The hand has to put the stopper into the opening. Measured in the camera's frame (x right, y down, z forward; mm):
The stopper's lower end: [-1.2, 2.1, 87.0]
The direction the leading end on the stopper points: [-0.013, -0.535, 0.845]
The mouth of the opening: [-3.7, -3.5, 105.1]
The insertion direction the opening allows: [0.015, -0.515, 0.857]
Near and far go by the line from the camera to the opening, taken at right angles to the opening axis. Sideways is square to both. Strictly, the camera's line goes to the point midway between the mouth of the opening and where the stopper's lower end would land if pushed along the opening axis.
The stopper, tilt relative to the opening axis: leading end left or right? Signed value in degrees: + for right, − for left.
-2
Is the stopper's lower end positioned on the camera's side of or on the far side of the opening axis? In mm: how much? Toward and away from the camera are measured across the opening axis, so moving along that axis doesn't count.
camera's side, 4.7 mm
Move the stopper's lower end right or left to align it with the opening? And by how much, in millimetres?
left, 2.4 mm
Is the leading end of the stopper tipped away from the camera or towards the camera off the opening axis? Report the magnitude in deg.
towards, 1 degree
